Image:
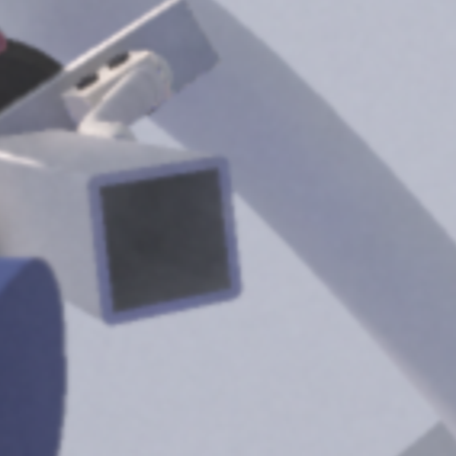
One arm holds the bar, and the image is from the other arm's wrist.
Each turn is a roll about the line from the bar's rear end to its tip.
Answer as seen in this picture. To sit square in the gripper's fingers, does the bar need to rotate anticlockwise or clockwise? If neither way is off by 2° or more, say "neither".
anticlockwise
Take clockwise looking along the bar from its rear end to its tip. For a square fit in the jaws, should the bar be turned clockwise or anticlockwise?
clockwise
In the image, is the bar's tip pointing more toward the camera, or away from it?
toward
